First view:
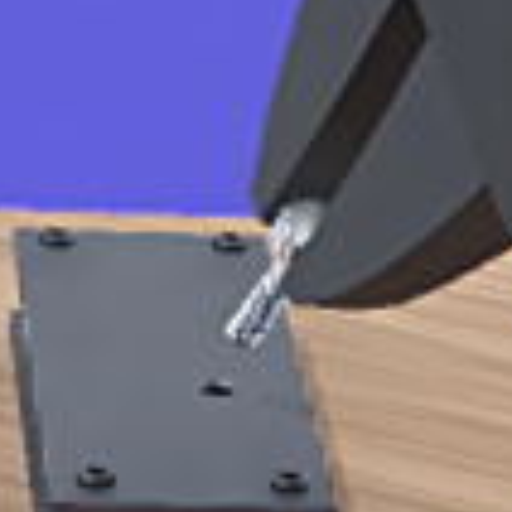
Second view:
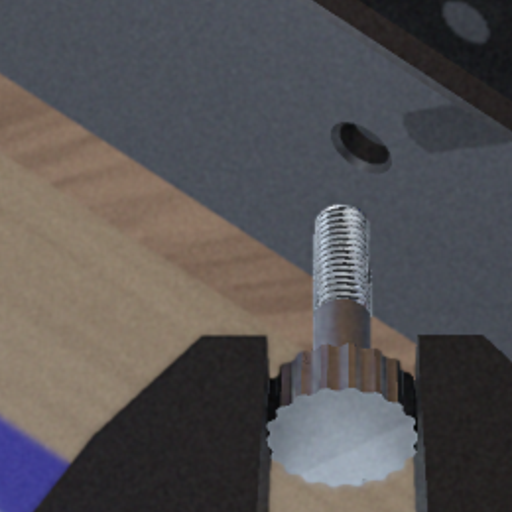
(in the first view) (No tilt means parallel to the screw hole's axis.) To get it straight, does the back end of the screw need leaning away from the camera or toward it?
Away from the camera

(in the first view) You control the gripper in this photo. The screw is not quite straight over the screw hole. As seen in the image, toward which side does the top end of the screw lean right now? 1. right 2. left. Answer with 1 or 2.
1

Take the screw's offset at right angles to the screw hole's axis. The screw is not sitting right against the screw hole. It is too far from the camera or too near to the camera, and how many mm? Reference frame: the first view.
Too near to the camera, by 1.9 mm.

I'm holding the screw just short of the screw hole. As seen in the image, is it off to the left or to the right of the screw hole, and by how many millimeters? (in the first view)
To the right, 2.7 mm
